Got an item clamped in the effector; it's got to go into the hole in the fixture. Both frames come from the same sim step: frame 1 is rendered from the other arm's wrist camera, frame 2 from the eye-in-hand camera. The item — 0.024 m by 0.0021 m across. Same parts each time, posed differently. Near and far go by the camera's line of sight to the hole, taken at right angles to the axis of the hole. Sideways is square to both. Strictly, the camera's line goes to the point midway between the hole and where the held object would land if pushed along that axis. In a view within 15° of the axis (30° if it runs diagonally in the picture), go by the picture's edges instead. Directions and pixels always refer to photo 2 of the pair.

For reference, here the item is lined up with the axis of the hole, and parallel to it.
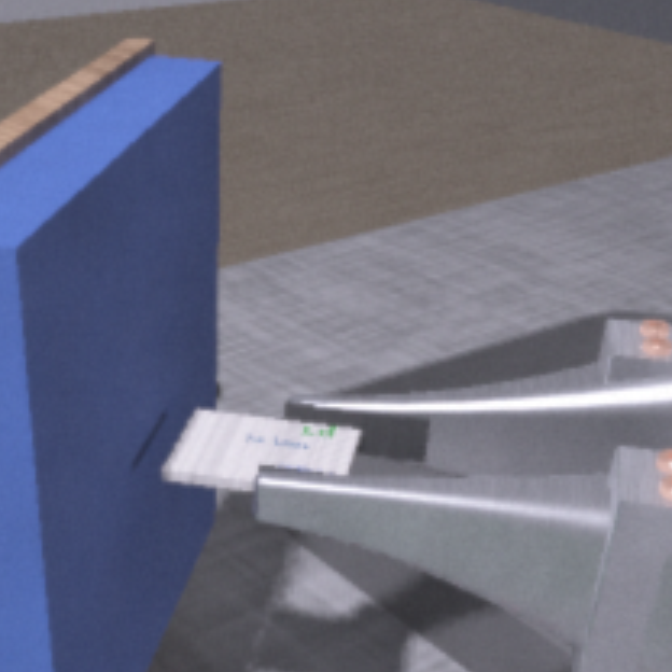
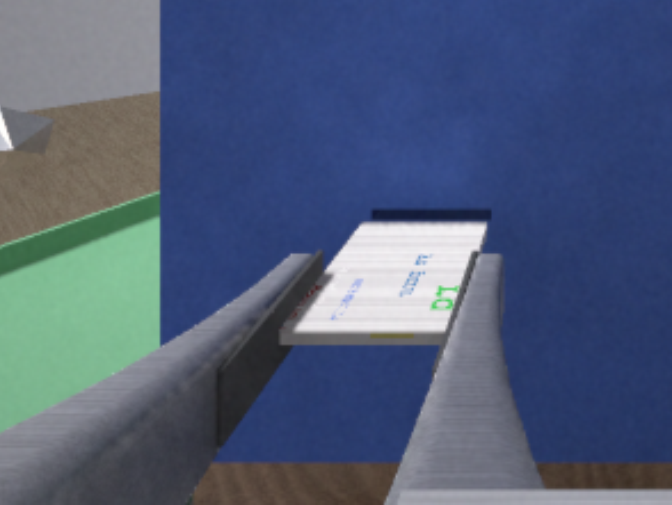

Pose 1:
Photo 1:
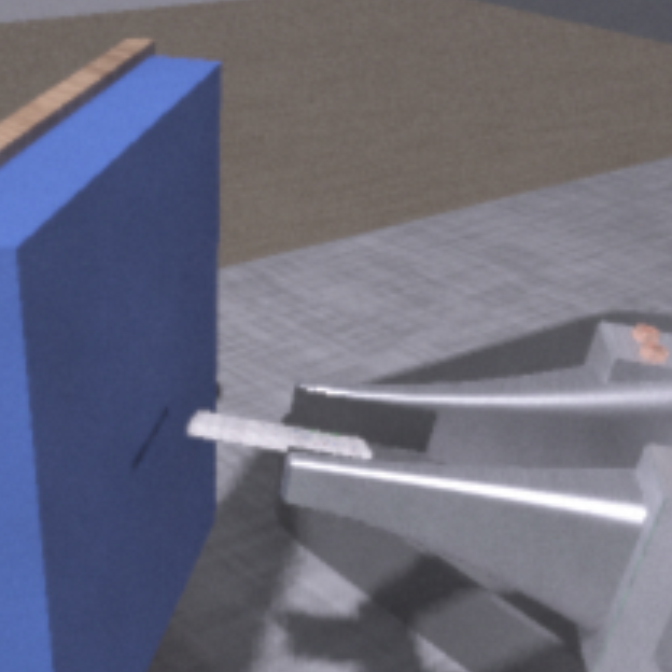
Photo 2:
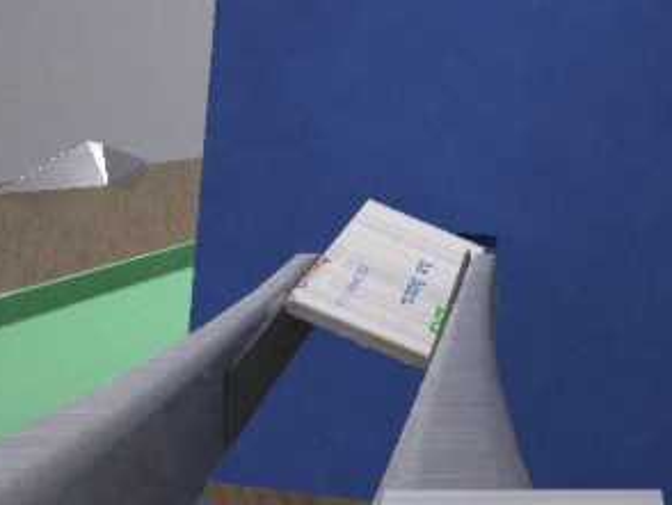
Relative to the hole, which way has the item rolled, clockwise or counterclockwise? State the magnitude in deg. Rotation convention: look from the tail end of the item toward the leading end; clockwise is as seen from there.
Clockwise, 23°
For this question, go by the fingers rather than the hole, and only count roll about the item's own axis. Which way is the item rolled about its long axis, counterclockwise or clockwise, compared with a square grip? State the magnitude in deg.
Clockwise, 23°
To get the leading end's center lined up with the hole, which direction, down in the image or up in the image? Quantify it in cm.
Down, 0.5 cm
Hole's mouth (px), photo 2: (439, 238)
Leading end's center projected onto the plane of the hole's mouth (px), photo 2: (440, 214)
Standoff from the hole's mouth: 0.8 cm

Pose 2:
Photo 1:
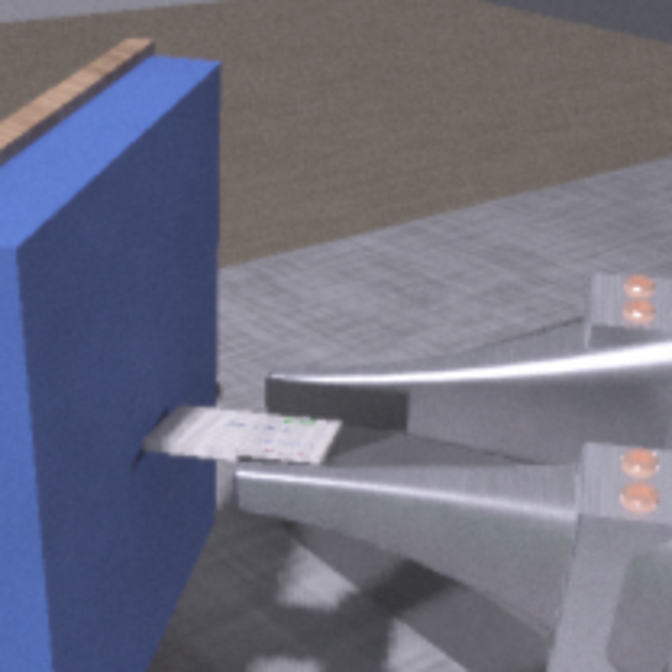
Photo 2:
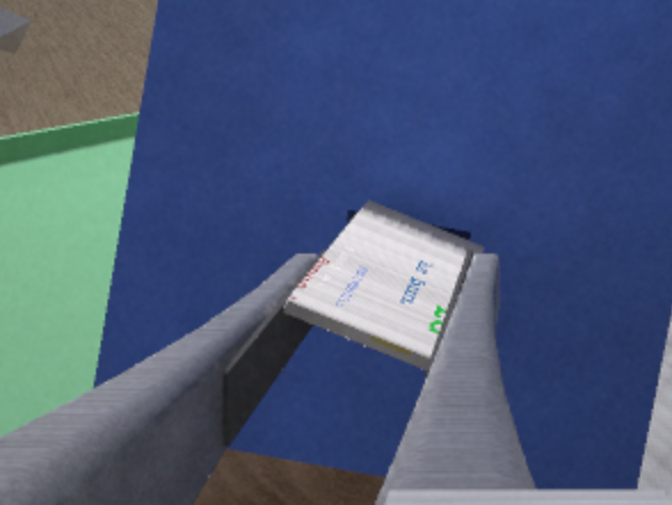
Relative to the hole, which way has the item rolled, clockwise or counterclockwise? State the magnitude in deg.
Clockwise, 11°
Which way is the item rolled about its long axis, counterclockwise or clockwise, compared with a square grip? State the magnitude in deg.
Clockwise, 22°
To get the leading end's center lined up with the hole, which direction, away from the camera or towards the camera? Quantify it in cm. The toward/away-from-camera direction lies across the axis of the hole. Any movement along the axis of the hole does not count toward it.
Away, 0.2 cm
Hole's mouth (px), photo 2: (408, 226)
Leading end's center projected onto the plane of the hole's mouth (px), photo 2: (426, 224)
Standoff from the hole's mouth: 0.1 cm

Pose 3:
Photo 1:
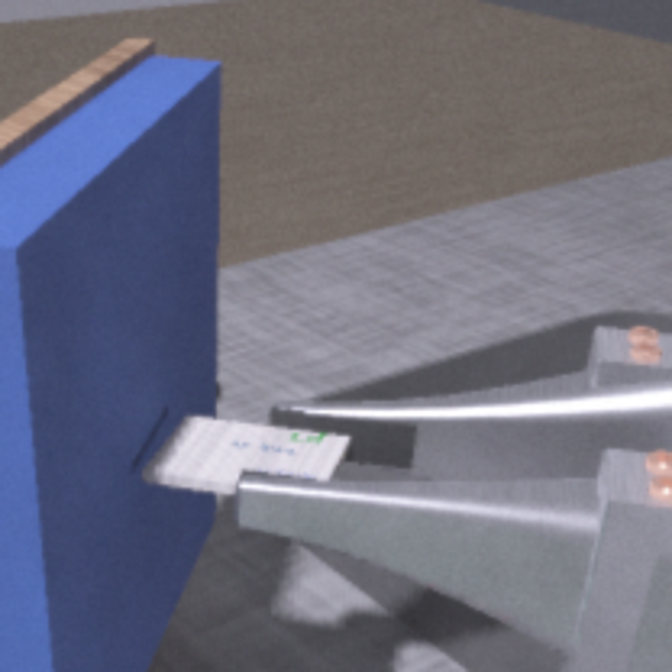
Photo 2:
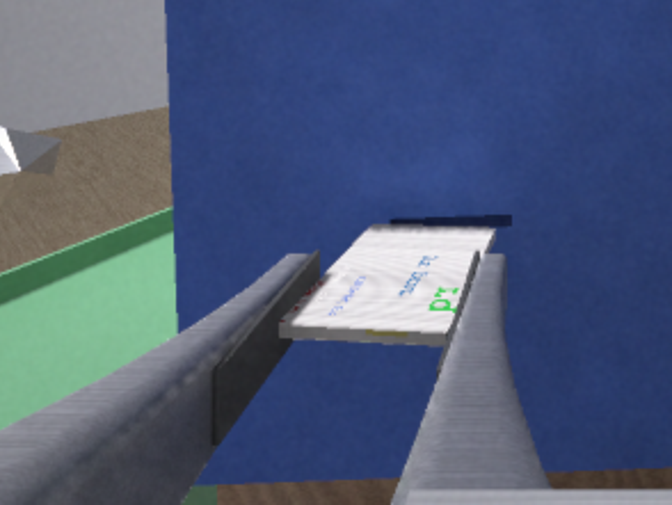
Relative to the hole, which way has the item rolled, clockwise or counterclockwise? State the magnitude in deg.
Clockwise, 2°
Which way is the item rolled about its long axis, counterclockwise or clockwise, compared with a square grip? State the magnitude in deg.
0°
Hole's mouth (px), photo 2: (450, 222)
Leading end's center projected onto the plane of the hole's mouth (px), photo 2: (438, 222)
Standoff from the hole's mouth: 0.4 cm
